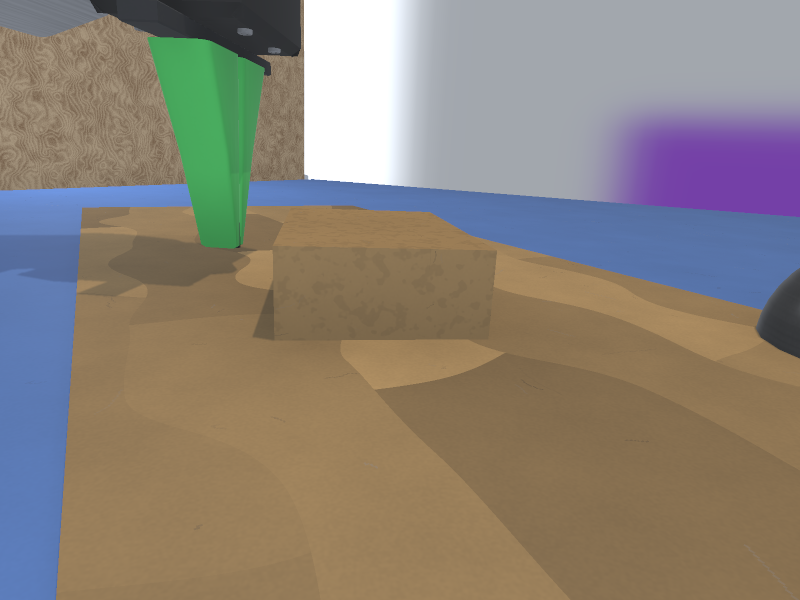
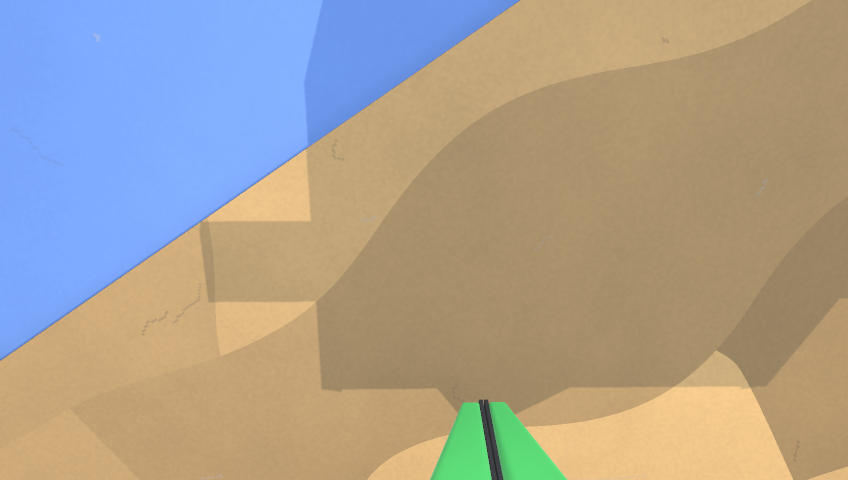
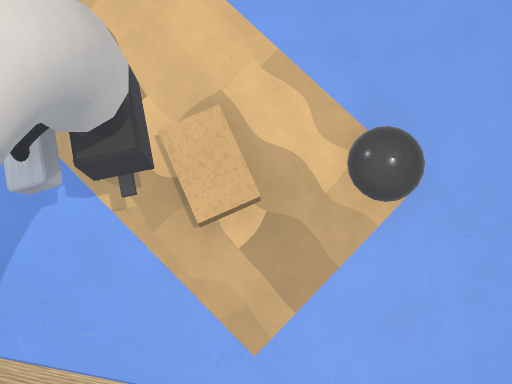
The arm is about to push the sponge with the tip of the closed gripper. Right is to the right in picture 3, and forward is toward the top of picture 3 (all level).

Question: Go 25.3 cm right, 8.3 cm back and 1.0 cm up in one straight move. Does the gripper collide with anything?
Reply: Yes.
